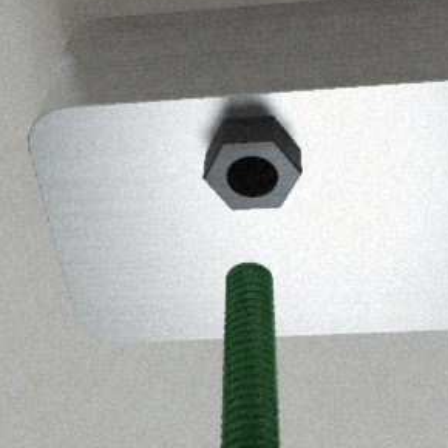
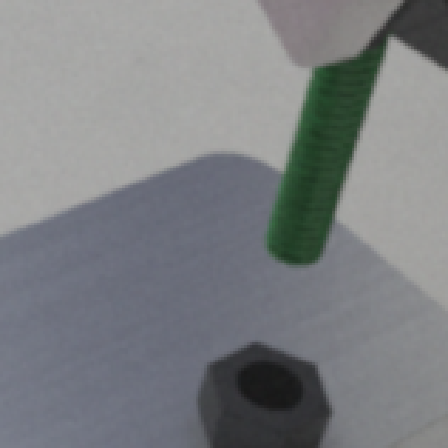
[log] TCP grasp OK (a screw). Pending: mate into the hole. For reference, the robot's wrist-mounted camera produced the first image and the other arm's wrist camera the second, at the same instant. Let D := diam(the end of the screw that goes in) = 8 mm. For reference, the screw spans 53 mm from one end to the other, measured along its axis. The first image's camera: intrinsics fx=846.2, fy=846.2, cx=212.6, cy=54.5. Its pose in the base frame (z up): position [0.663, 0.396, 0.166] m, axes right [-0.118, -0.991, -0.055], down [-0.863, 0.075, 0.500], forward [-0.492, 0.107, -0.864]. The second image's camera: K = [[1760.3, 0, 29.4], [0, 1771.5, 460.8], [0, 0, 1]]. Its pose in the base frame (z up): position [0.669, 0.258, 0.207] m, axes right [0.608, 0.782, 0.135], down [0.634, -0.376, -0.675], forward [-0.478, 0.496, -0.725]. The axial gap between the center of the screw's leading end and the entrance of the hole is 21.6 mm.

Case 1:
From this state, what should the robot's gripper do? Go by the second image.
Shift the screw 2.7 mm right and 2.5 mm to the near side. Then push it straight in.

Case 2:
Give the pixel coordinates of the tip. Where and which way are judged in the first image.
(249, 278)

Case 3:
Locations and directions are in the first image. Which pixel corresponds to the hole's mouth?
(252, 177)

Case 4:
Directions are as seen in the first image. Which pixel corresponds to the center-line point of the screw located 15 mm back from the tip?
(249, 352)

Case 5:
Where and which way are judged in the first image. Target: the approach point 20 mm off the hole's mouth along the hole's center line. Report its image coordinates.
(250, 254)

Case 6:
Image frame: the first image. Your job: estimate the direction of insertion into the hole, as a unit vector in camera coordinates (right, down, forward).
[0.05, -0.50, 0.86]

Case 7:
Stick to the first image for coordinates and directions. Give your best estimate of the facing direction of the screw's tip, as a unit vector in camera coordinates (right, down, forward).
[0.03, -0.50, 0.87]

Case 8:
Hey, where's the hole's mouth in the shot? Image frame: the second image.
(270, 385)

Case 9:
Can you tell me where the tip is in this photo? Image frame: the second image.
(293, 248)

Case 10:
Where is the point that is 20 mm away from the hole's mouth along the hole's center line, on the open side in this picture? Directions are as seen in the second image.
(306, 275)

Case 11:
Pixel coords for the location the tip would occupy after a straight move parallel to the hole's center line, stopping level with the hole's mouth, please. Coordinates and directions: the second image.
(255, 368)

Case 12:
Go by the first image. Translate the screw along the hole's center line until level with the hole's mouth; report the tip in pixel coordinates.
(251, 192)

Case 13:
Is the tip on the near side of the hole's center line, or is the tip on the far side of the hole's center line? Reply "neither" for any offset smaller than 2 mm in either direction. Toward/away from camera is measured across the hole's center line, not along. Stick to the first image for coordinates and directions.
far side
